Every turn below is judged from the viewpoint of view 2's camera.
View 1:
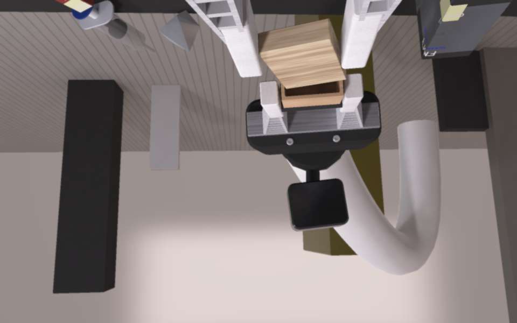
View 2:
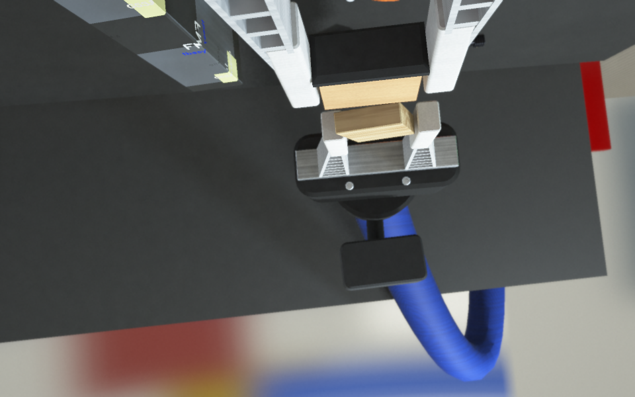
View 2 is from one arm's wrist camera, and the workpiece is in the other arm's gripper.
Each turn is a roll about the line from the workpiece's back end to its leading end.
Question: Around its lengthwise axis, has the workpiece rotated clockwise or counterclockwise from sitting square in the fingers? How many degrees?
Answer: 1.2° counterclockwise
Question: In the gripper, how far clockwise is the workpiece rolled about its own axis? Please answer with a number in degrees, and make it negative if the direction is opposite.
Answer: -1.2
